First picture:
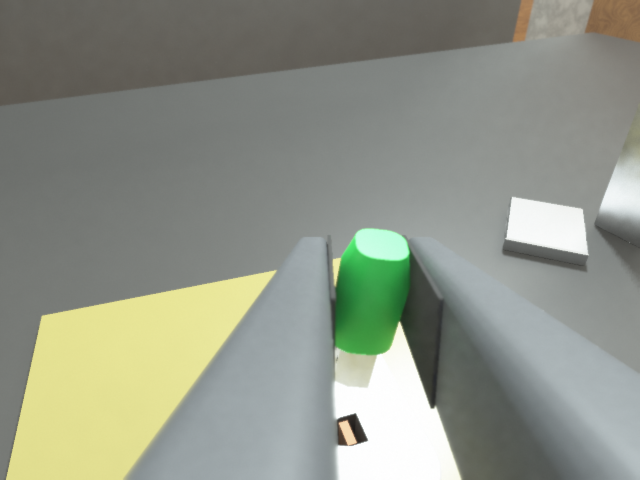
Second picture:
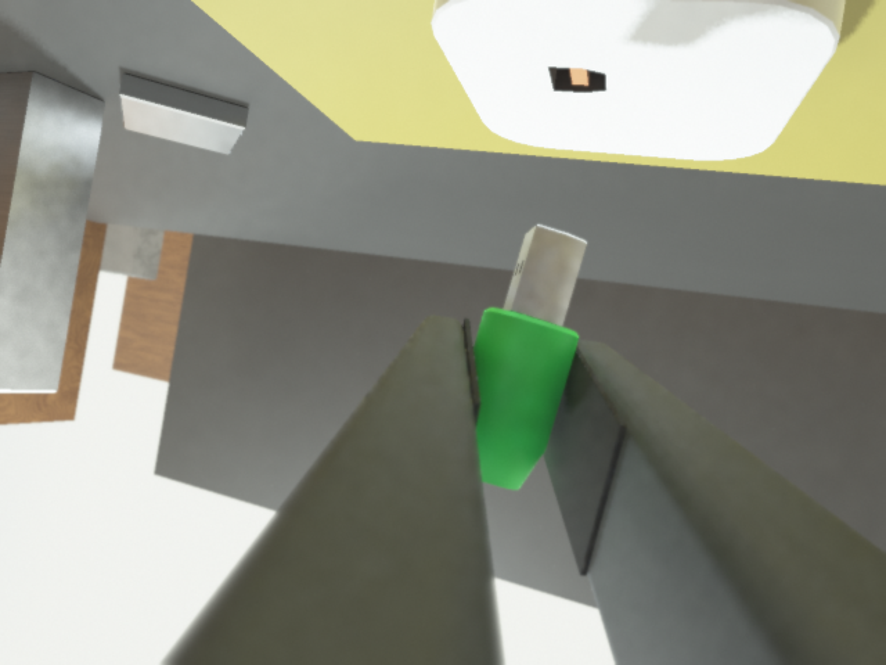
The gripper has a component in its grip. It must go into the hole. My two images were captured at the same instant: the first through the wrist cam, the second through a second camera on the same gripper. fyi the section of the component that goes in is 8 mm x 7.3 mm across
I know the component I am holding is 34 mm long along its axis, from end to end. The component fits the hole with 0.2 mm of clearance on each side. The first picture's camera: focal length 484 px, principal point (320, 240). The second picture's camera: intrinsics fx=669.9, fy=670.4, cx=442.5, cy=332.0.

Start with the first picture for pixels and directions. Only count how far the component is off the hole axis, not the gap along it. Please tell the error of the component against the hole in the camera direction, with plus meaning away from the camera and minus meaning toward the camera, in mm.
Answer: -1 mm

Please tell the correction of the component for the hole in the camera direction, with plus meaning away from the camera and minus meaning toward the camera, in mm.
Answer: +1 mm

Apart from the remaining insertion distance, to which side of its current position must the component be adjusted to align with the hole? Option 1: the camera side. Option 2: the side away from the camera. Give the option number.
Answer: 2

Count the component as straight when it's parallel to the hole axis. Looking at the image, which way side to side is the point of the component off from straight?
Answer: Left

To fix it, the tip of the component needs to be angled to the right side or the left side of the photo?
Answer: It needs to be angled to the right side.

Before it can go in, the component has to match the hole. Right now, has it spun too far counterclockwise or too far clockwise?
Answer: clockwise

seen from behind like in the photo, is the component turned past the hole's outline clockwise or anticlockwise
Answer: clockwise
